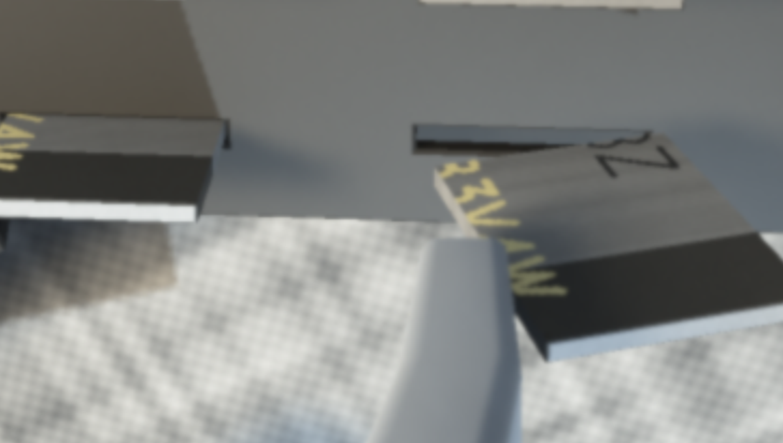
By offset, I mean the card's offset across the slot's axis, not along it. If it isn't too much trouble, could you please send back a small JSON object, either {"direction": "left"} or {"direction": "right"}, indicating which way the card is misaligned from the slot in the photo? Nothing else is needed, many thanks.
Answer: {"direction": "right"}
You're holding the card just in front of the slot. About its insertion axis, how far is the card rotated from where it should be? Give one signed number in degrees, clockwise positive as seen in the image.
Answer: -2°
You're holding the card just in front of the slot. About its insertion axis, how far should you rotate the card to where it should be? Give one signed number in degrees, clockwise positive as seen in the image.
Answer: +2°
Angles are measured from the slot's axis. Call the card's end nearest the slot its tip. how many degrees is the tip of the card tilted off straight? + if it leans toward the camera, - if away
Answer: +4°
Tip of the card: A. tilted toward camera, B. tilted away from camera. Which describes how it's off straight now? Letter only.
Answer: A
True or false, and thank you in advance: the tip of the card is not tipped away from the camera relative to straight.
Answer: True
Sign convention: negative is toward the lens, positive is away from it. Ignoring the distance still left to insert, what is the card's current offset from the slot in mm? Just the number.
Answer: -4
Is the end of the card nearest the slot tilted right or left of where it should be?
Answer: left
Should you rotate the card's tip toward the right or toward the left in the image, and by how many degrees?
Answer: Toward the right, 18°
